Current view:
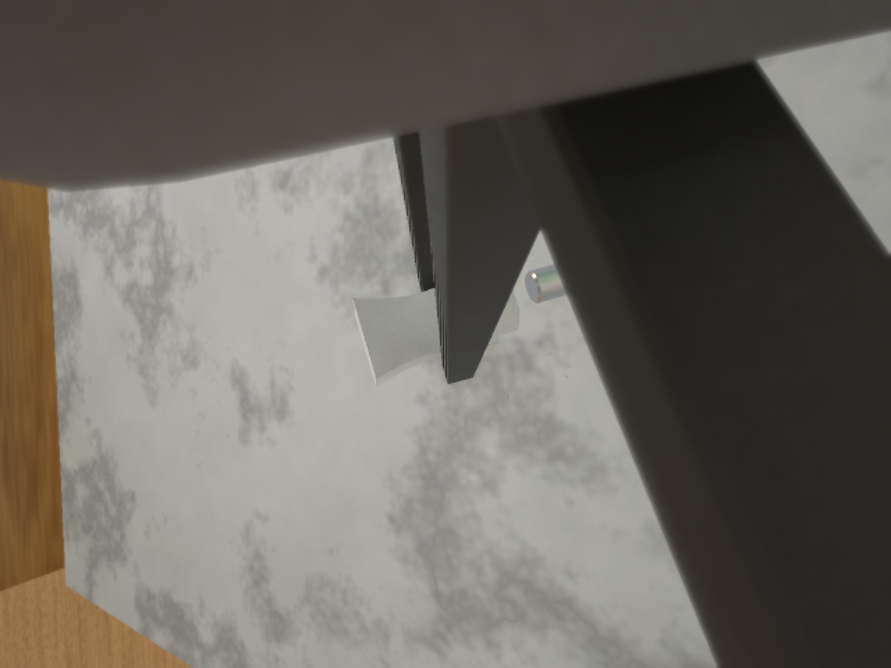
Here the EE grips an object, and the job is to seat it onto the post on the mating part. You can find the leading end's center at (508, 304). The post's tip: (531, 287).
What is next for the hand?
Move the object 3 mm toward the top of the picture and 1 mm away from the viewer. Then push it straight on.
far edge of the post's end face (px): (526, 289)
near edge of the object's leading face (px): (517, 302)
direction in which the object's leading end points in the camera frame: [0.94, -0.27, 0.19]
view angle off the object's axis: 71 degrees
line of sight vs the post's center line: 68 degrees
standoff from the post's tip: 8 mm
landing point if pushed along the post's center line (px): (535, 296)
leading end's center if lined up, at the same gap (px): (504, 295)
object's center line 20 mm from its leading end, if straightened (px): (438, 325)
